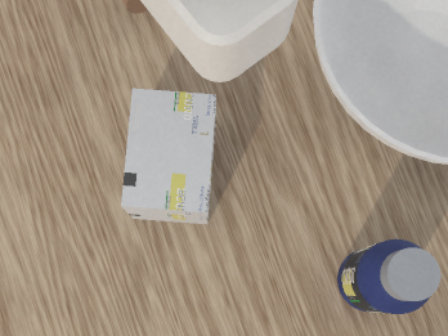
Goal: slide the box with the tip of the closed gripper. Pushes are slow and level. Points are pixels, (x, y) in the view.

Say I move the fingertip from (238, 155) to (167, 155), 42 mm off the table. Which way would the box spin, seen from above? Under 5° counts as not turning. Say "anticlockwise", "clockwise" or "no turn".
no turn

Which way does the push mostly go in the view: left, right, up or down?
left
